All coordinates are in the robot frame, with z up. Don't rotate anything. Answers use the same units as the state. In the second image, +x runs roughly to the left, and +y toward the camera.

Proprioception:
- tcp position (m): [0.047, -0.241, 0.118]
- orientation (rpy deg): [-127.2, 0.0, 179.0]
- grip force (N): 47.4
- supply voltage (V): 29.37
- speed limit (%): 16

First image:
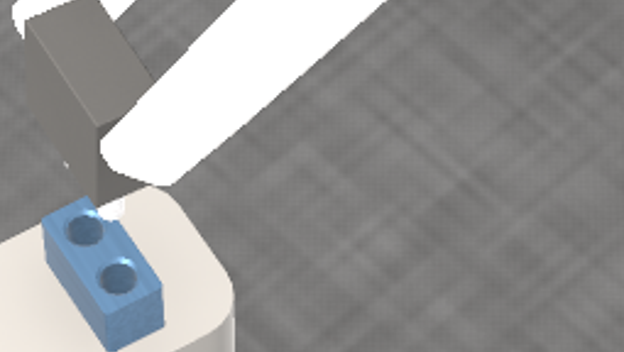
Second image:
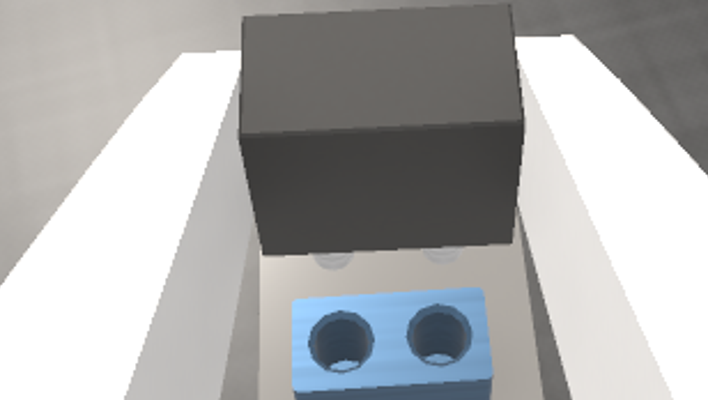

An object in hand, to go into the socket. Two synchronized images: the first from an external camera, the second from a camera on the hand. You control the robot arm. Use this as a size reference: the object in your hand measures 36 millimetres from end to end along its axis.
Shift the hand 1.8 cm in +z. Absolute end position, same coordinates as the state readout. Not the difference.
[0.047, -0.241, 0.136]
